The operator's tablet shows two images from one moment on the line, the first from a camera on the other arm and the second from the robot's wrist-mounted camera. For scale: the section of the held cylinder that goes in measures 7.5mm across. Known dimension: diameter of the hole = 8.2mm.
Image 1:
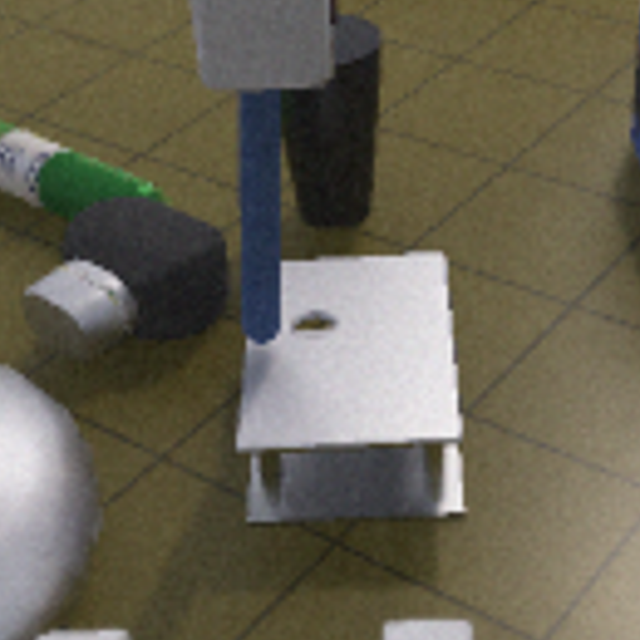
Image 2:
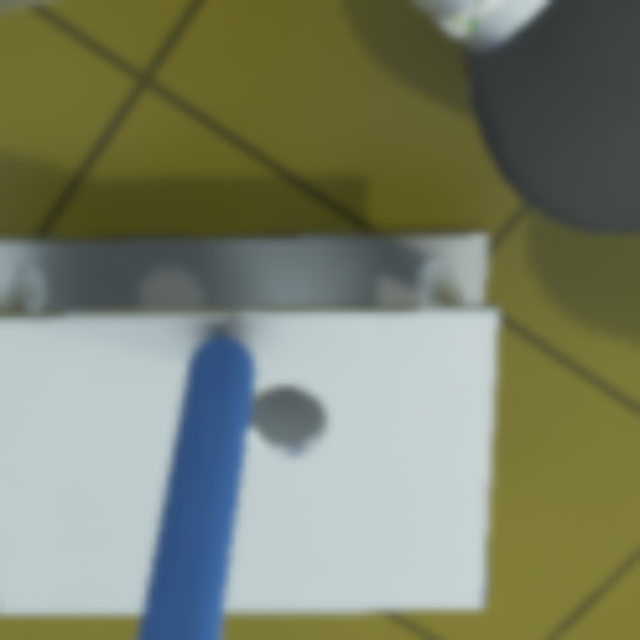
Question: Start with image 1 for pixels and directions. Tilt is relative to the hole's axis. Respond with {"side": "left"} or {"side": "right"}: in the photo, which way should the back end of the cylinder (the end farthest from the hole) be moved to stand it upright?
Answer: {"side": "left"}
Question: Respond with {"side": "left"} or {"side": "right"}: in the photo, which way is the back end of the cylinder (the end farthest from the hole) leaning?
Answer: {"side": "right"}
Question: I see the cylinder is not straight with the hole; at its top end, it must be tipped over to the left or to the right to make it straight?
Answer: It must be tipped to the left.
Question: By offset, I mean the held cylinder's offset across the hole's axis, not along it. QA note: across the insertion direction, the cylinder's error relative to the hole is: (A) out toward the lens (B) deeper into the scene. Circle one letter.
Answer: A
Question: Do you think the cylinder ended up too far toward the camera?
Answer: Yes
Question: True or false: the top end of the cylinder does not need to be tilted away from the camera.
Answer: False
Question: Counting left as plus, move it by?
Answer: -10.8 mm
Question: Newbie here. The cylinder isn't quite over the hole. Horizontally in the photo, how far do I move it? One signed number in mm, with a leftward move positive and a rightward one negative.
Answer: -10.8 mm
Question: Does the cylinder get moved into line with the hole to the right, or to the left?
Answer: right
